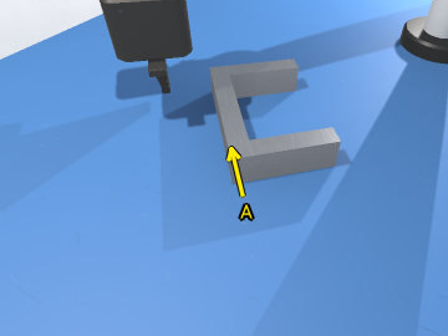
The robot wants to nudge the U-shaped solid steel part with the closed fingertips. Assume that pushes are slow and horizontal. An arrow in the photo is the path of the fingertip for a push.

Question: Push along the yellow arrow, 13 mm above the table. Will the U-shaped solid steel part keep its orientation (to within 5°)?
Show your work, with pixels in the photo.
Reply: The push goes from (242, 195) to (231, 148).
In the photo, it goes mostly up.
The center of mass is at (254, 114).
The push's line passes left of the center of mass.
Pushing up, left of the center of mass, turns it clockwise.
Answer: No.
